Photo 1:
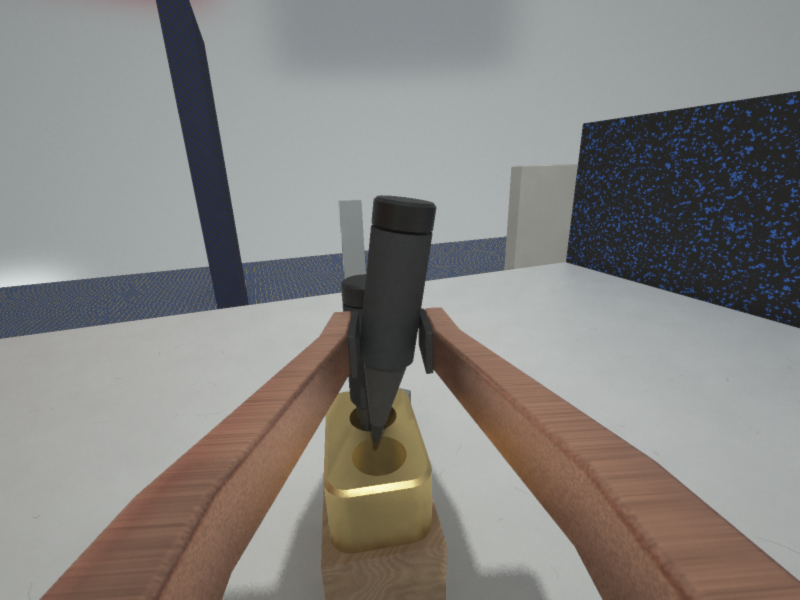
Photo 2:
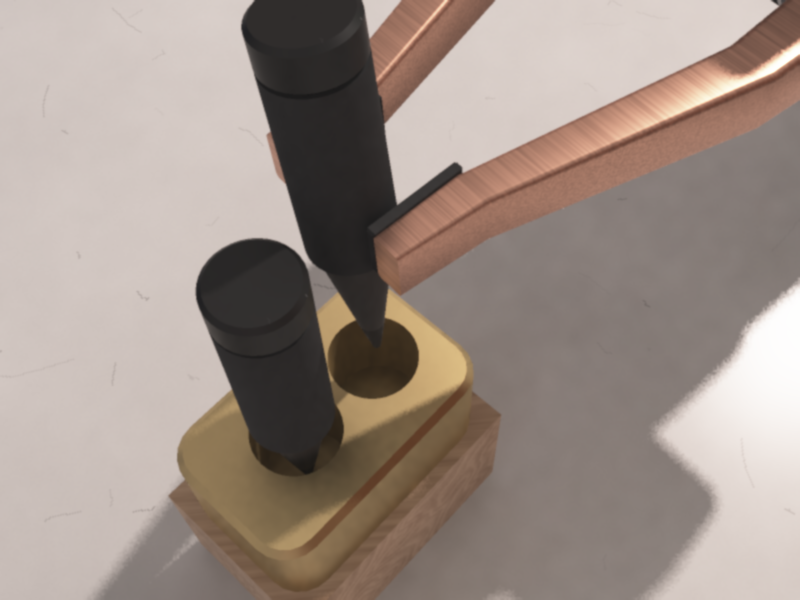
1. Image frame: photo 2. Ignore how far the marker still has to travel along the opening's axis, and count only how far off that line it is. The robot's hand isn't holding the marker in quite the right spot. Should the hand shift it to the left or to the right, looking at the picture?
It should shift it to the left.
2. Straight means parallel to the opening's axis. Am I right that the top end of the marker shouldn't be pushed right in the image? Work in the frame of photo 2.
No
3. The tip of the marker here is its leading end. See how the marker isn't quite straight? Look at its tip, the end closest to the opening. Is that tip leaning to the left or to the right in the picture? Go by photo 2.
Right
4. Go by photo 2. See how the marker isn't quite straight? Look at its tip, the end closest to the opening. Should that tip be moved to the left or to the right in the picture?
Left
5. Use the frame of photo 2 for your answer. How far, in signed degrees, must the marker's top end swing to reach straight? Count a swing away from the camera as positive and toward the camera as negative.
-7°
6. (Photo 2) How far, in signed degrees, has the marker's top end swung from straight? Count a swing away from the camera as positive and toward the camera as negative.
+7°
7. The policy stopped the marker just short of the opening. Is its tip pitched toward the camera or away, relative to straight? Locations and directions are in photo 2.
Its tip is pitched toward the camera.
